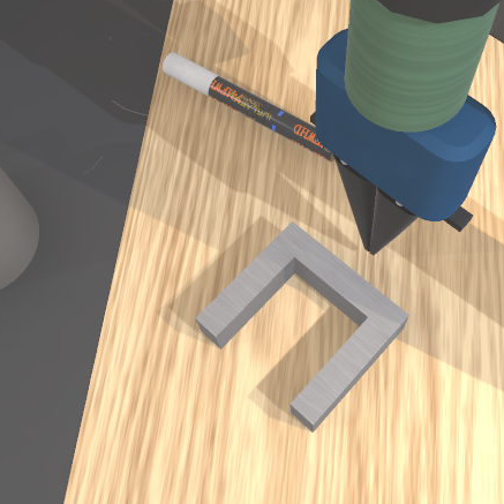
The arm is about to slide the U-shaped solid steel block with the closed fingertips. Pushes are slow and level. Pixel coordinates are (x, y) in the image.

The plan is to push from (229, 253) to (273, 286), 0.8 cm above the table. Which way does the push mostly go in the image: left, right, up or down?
right

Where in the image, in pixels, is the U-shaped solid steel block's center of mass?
(311, 313)

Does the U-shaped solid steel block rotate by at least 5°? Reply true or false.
false
